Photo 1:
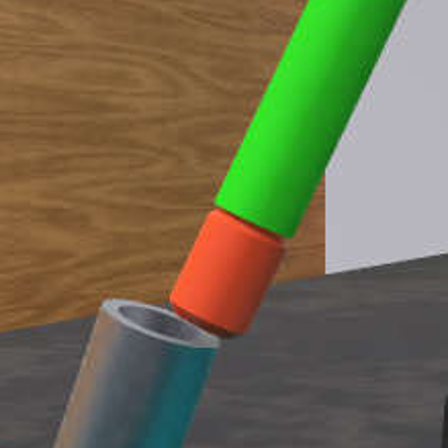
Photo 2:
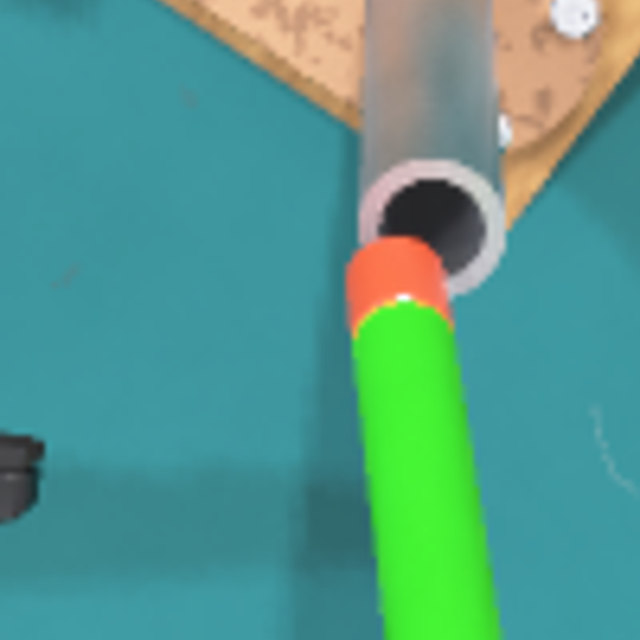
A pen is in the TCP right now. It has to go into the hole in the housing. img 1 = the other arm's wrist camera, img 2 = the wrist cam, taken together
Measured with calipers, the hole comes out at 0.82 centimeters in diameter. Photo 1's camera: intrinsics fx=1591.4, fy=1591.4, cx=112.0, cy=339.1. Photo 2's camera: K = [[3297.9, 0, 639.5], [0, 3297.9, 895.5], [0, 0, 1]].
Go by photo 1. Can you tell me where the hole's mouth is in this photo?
[160, 323]

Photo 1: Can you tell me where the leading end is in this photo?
[203, 325]

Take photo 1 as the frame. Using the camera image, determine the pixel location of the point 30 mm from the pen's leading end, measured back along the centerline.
[349, 17]

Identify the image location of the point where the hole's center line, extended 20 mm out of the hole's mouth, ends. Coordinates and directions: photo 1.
[232, 115]

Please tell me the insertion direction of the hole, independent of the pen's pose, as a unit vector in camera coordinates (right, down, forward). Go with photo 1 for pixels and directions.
[-0.31, 0.92, 0.25]

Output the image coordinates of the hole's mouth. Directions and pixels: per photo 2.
[432, 229]

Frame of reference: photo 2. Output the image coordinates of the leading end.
[394, 275]

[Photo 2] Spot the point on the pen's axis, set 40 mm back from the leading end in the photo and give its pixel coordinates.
[435, 575]

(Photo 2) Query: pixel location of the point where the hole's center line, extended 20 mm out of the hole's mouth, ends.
[433, 336]

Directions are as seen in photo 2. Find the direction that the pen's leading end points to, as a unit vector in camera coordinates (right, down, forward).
[-0.12, -0.65, 0.75]

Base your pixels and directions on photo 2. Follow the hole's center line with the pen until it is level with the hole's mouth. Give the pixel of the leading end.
[394, 267]

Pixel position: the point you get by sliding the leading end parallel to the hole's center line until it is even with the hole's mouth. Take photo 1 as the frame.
[197, 341]

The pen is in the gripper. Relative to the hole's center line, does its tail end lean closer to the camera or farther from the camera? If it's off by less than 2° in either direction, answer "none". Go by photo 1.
Farther

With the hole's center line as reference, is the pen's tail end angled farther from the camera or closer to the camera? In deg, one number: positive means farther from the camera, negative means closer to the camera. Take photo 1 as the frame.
6

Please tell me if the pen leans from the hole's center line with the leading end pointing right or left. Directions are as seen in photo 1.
Left

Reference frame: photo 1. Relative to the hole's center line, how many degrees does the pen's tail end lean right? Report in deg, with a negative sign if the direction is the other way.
6

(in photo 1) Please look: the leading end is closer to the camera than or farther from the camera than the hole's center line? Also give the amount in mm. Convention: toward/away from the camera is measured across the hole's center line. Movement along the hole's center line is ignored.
Closer, 2.0 mm
